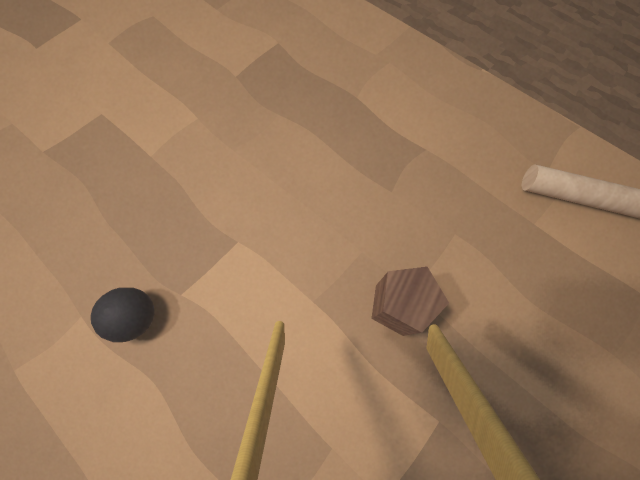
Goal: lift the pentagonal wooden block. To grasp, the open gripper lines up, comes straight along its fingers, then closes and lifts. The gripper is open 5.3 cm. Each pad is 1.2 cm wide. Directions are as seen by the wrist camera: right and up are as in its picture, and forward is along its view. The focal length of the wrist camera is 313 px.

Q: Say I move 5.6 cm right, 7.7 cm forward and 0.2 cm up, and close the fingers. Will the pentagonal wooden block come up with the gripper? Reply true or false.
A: false

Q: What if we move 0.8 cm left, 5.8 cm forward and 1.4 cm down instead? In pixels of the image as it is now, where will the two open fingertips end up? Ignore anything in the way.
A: (282, 328) and (377, 330)

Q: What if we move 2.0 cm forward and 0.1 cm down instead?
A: (290, 323) and (411, 326)
